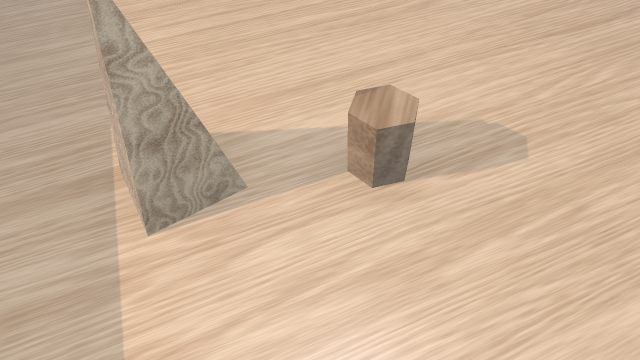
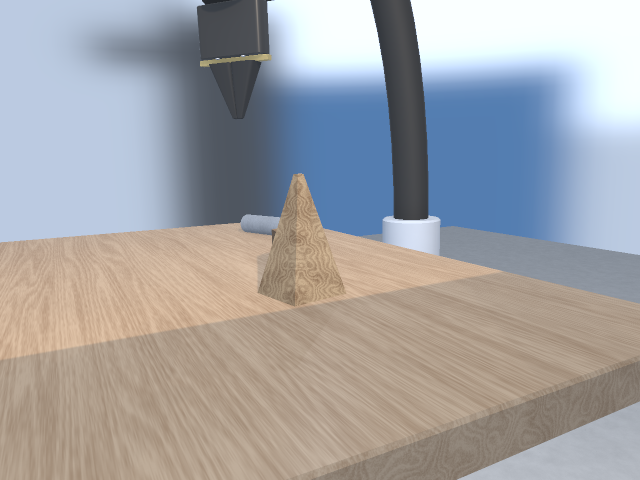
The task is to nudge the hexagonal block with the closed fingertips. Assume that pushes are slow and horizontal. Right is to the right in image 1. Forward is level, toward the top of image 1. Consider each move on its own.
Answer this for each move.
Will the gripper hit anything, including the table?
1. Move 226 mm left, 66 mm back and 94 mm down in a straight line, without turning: Yes.
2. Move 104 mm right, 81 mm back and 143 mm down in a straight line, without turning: Yes.
